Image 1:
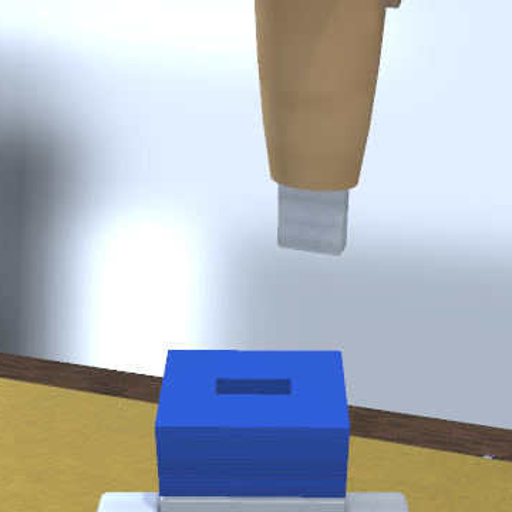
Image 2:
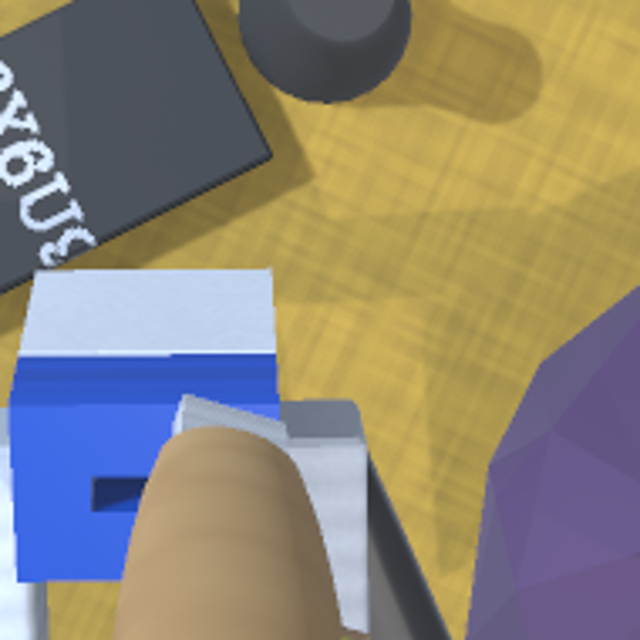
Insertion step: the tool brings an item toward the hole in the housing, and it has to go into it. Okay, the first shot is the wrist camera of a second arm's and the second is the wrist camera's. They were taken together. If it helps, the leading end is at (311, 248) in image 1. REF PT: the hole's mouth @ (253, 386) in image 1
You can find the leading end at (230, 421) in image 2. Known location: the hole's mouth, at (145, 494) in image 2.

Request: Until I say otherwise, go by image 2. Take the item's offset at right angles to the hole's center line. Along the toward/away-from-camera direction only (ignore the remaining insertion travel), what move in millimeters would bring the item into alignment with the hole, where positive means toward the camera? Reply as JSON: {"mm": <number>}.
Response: {"mm": -9.6}
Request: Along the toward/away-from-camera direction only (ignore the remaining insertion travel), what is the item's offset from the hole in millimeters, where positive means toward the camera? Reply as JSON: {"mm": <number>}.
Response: {"mm": 9.6}
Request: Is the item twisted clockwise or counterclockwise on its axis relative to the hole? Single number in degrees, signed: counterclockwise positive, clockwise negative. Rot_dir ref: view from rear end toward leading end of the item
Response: -18
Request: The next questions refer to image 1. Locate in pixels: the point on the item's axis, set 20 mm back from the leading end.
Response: (318, 29)
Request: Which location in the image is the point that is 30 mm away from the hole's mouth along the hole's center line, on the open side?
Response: (252, 53)
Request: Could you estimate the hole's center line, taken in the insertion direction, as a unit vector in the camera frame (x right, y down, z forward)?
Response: [0.00, 0.84, 0.54]
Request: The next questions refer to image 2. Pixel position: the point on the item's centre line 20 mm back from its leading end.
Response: (231, 589)
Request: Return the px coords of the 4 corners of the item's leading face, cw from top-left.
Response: (183, 392), (286, 422), (276, 450), (173, 420)
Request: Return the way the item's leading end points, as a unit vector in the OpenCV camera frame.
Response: [0.01, -0.40, 0.92]
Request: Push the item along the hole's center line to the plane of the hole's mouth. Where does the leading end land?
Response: (229, 356)
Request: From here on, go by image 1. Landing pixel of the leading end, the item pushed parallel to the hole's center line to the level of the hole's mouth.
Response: (308, 333)
